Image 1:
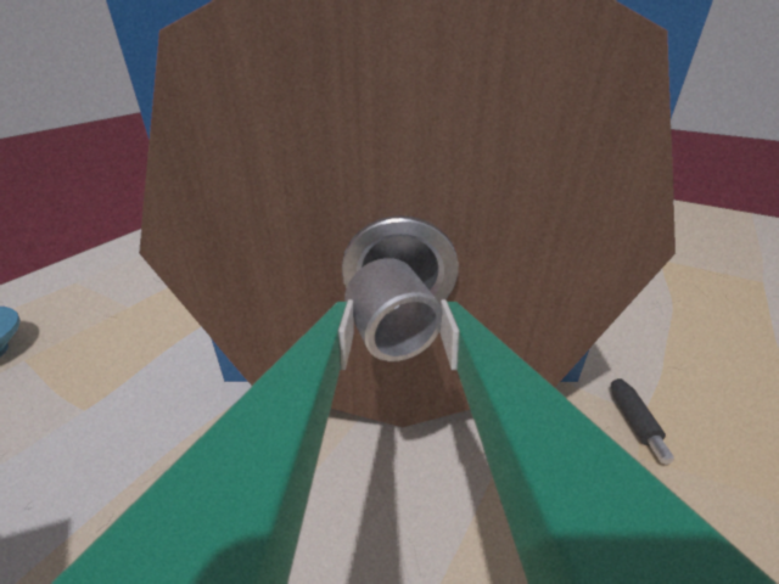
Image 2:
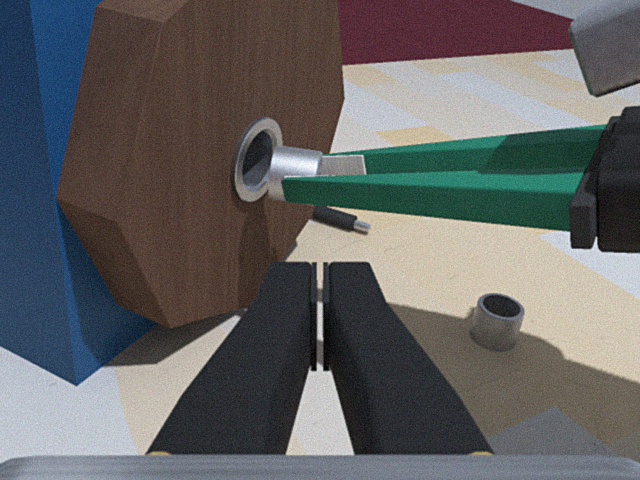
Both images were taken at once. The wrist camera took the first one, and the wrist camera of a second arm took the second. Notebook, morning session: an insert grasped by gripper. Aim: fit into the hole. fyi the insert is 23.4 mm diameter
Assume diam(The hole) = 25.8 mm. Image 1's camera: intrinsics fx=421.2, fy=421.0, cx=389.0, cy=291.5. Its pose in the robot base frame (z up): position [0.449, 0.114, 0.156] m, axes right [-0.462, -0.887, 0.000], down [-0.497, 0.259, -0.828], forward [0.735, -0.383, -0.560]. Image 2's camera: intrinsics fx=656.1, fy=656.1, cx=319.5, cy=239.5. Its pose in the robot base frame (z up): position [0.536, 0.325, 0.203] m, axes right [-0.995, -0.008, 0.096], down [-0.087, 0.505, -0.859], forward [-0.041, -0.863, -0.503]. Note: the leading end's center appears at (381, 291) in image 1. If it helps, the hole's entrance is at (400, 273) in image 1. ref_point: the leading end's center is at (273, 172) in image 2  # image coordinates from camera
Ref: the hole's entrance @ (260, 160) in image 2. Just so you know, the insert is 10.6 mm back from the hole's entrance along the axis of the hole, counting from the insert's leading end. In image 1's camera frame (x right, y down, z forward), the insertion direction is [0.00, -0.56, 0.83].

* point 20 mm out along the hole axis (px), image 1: (401, 309)
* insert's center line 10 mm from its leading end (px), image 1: (393, 310)
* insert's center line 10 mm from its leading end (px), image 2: (296, 175)
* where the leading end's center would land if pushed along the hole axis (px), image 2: (252, 165)
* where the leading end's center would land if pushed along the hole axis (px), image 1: (381, 273)
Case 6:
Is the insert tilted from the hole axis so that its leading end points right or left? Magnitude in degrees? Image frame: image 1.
21° left
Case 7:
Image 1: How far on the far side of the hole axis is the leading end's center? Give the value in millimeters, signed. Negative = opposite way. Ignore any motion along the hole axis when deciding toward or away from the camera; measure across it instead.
+0.1
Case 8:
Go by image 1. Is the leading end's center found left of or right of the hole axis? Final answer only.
left
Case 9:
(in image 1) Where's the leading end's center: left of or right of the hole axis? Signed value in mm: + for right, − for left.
-6.1
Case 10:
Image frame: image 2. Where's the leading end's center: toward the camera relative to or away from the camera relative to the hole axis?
toward
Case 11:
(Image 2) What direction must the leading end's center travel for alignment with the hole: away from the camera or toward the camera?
away
